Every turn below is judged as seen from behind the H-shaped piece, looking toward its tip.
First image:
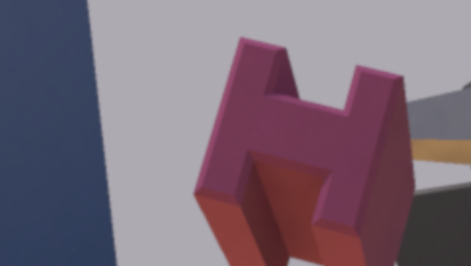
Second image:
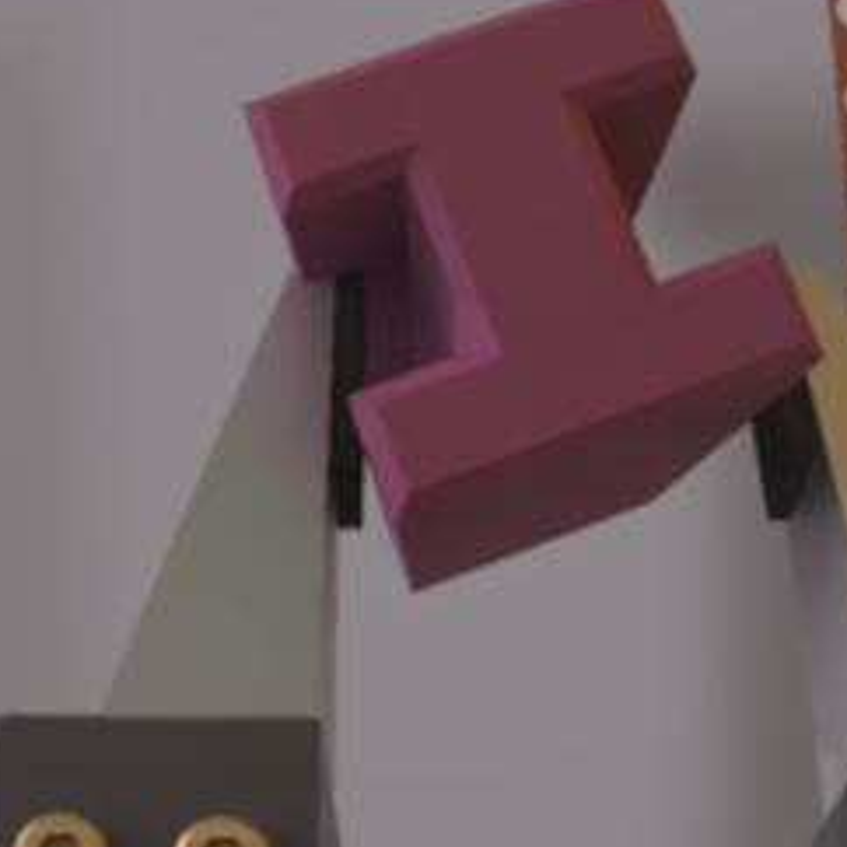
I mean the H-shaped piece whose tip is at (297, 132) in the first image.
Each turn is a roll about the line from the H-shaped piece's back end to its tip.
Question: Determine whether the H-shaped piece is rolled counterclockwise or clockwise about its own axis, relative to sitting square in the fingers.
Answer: counterclockwise
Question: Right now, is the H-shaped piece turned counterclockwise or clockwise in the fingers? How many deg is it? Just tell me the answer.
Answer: counterclockwise, 20°
